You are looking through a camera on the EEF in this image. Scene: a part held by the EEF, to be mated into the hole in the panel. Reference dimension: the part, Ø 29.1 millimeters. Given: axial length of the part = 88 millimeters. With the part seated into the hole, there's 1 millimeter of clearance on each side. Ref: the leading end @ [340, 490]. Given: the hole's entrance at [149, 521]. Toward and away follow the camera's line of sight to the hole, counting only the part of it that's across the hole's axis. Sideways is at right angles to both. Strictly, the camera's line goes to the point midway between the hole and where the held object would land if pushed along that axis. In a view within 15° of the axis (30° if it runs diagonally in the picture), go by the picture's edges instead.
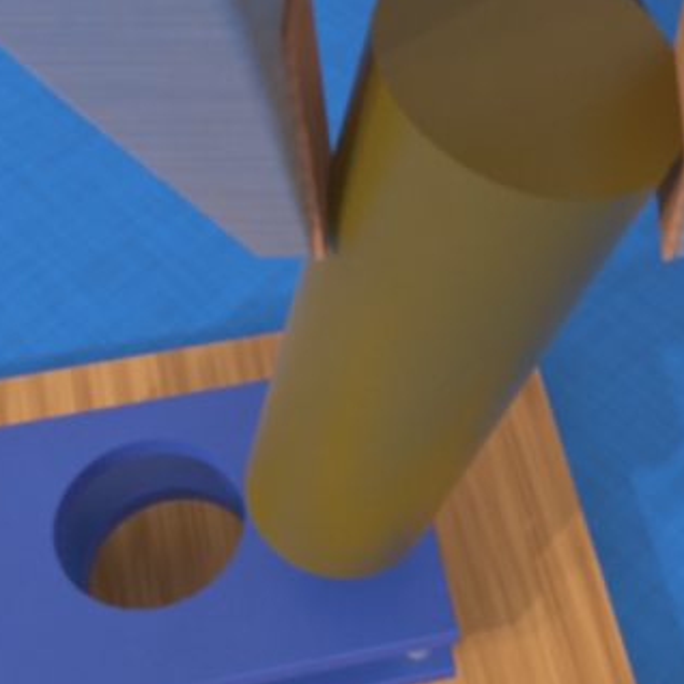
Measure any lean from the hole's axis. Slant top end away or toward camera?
away
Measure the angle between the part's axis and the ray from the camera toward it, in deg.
27
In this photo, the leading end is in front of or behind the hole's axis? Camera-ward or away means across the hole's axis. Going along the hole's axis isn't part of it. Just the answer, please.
In front
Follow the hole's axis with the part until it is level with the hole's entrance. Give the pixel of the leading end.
[345, 526]
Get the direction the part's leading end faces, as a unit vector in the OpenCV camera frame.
[-0.28, 0.41, 0.87]
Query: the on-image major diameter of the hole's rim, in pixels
196
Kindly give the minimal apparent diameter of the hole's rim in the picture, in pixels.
166
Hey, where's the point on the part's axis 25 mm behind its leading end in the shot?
[375, 413]
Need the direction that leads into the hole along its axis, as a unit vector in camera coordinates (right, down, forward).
[-0.02, 0.45, 0.89]
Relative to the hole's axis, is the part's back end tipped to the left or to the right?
Right
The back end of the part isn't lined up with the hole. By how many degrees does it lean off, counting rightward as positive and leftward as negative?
+13°
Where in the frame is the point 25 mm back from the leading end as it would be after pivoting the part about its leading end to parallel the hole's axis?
[327, 404]
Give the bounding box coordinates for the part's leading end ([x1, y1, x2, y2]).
[244, 407, 430, 579]
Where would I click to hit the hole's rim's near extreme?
[173, 604]
